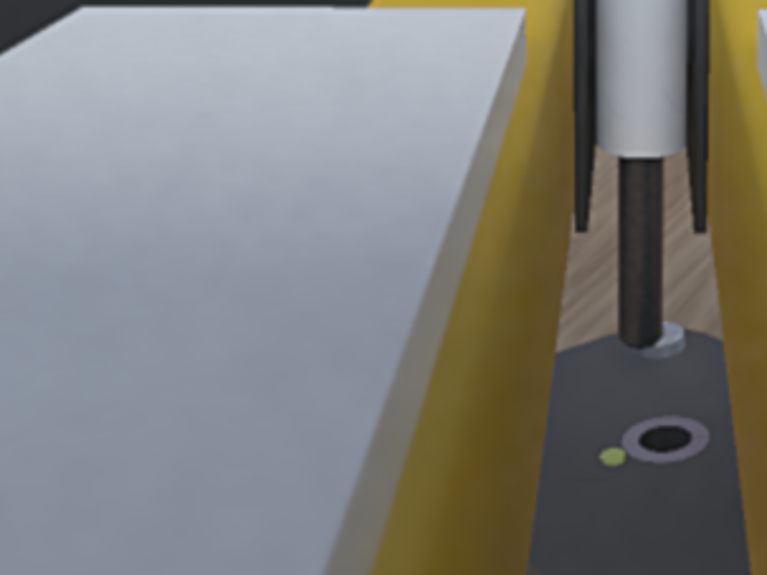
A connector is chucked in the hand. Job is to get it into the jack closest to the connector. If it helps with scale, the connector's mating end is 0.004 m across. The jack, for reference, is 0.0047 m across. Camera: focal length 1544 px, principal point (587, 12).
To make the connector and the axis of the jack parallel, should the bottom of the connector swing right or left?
right
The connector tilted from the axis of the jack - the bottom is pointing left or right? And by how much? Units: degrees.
left, 6°
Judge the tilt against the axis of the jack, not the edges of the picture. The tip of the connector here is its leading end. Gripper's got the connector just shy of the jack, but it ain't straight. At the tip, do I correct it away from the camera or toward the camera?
Away
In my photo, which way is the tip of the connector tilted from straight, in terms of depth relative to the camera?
Toward the camera
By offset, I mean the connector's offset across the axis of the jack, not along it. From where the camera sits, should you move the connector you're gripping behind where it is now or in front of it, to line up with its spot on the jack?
In front
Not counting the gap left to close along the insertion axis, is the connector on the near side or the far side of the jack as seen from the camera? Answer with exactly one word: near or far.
far
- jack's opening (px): (665, 439)
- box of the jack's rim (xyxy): [638, 425, 692, 453]
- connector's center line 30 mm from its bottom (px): (641, 5)
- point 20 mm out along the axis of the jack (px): (643, 223)
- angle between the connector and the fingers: 90°
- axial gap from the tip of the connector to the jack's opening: 7.9 mm
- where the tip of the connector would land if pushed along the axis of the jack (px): (648, 424)
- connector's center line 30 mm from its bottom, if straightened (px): (605, 9)
